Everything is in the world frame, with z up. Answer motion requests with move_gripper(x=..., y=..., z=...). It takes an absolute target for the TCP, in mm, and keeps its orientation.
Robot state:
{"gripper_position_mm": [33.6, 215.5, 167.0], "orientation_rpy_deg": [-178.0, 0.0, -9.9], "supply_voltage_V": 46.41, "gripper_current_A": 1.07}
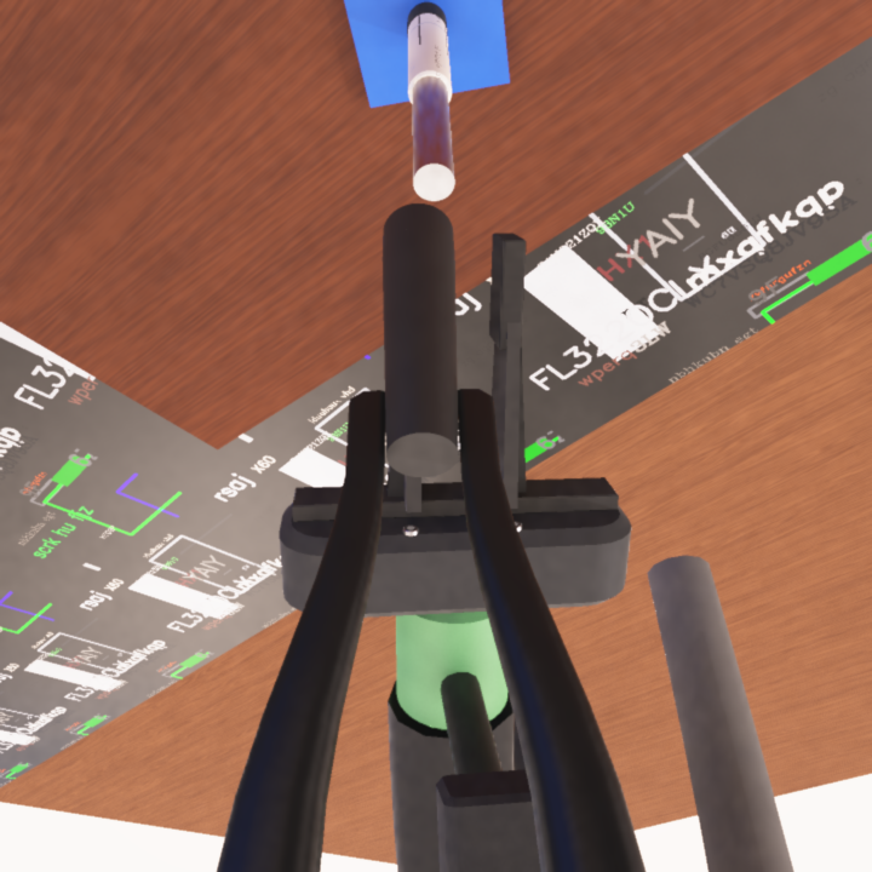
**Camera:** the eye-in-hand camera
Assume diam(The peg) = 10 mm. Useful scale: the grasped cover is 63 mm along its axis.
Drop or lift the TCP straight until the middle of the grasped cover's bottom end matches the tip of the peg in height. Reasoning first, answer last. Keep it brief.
Now at [33.6, 215.5, 167.0]
Move by [0.0, 0.0, -23.0]
x: 33.6 + 0.0 = 33.6
y: 215.5 + 0.0 = 215.5
z: 167.0 - 23.0 = 144.0
Final answer: move_gripper(x=33.6, y=215.5, z=144.0)

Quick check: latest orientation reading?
[-178.0, 0.0, -9.9]

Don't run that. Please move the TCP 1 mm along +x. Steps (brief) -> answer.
Now at [33.6, 215.5, 167.0]
Move by [1.0, 0.0, 0.0]
x: 33.6 + 1.0 = 34.6
y: 215.5 + 0.0 = 215.5
z: 167.0 + 0.0 = 167.0
Final answer: move_gripper(x=34.6, y=215.5, z=167.0)
